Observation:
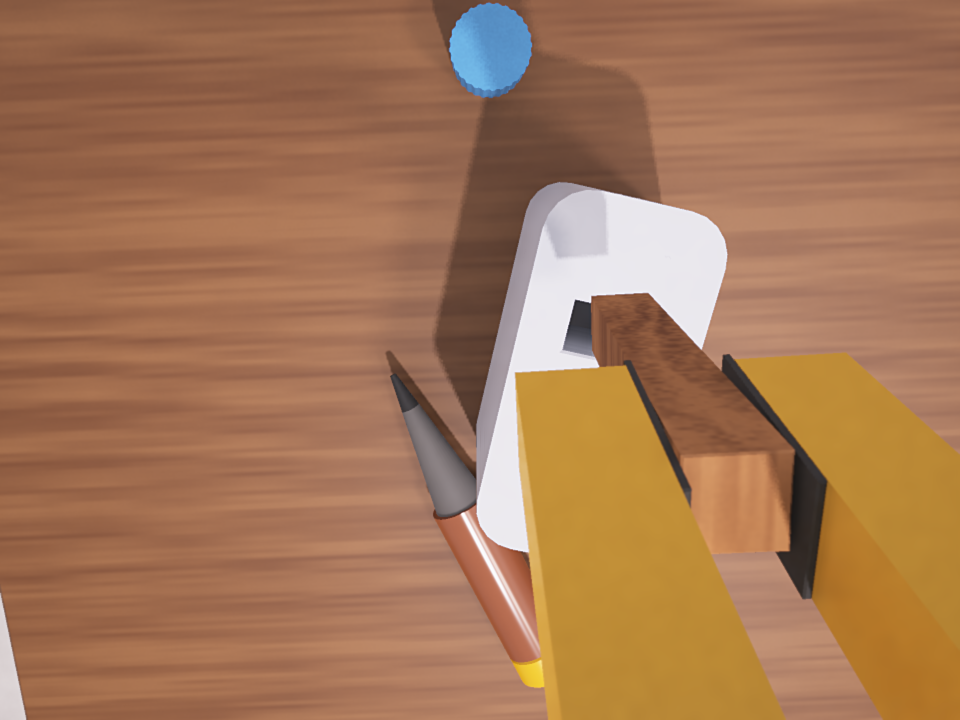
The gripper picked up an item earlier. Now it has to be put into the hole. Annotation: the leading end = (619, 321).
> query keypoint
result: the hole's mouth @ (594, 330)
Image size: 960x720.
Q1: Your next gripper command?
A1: Twist the item 16° clockwise, as seen from its rear end. Shift the item 1.0 mm to the left and 7.1 mm toward the bottom of the picture. Then guide it straight in.

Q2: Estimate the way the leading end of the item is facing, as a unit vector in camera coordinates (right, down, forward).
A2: [0.02, -0.27, 0.96]

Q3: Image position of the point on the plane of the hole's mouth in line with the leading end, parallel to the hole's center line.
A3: (599, 299)
